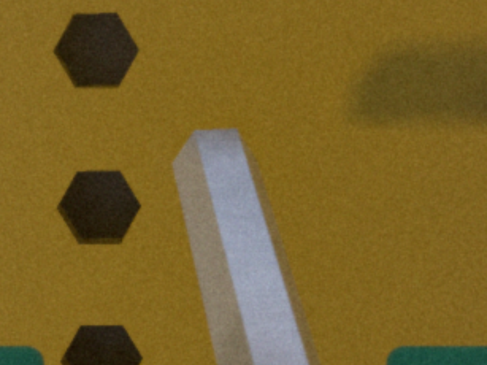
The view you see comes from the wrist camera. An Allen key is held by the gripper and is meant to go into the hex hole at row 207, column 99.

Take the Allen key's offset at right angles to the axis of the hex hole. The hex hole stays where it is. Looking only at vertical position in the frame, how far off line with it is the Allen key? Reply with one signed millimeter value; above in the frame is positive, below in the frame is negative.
+7.8 mm
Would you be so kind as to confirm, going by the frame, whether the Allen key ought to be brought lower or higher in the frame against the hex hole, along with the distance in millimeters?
Lower, 7.8 mm
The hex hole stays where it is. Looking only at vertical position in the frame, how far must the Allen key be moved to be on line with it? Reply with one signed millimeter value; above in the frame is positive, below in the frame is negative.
-7.8 mm
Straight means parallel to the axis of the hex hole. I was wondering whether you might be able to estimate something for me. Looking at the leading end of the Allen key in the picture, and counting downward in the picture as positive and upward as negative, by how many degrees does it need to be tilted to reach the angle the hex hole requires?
+22.9°
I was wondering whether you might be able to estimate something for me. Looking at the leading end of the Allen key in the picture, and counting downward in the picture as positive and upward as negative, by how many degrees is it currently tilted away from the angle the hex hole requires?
-22.9°
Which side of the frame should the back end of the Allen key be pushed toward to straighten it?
Left
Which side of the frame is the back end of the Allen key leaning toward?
Right
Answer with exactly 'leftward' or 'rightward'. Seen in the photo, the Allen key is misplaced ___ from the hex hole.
rightward
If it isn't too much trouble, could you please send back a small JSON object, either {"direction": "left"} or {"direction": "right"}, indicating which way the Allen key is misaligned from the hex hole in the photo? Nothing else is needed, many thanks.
{"direction": "right"}
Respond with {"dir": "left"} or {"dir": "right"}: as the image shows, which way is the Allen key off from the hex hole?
{"dir": "right"}
